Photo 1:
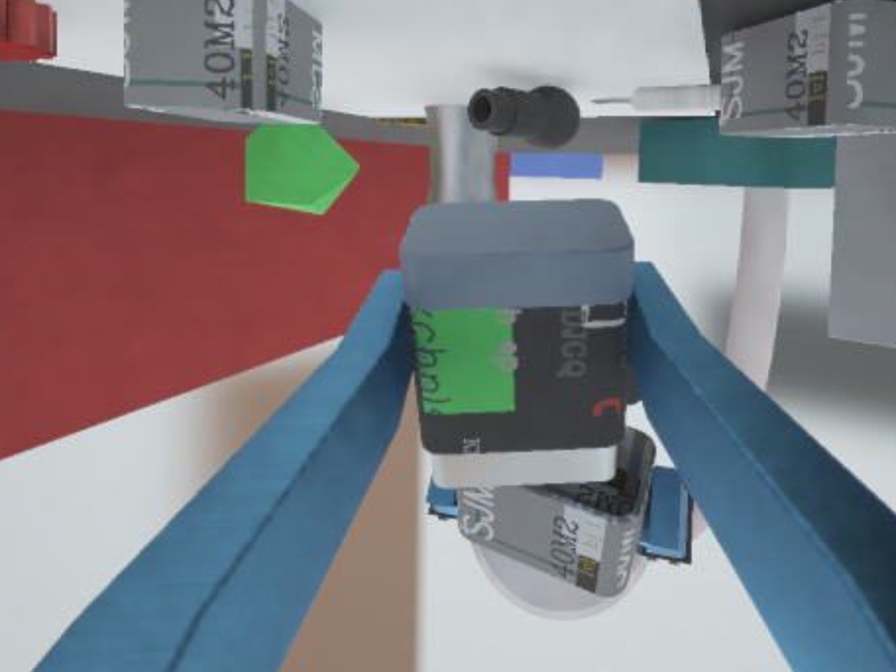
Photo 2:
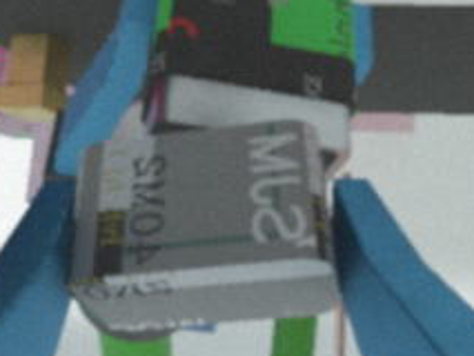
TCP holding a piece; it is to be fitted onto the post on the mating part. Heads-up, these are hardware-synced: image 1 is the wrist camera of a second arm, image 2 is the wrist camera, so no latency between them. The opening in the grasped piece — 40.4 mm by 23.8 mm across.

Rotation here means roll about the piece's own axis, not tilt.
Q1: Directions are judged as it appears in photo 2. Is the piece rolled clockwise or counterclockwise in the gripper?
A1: counterclockwise
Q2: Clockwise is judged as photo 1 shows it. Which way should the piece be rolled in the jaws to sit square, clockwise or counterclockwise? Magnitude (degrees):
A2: counterclockwise, 12°
